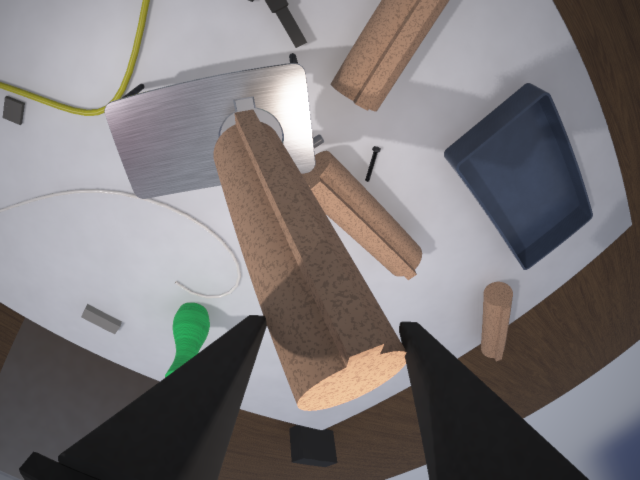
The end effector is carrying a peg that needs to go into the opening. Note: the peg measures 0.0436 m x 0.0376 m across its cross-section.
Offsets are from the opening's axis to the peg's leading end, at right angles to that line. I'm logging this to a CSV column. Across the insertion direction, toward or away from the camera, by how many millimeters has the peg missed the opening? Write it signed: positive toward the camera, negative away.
1.9

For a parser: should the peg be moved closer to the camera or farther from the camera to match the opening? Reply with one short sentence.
It should be moved farther from the camera.

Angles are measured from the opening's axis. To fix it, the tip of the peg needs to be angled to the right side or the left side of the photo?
It needs to be angled to the right side.

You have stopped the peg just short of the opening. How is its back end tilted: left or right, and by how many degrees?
Right, 18°

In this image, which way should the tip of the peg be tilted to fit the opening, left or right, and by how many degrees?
Right, 18 degrees

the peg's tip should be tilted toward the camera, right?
no

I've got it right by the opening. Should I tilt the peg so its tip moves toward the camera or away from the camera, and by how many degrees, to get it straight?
Tip away from the camera, 4°

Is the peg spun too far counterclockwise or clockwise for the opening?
Clockwise

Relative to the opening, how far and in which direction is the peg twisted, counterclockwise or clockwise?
It's twisted 6° clockwise.

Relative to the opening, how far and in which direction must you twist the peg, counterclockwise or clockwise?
Twist it 6° counterclockwise.
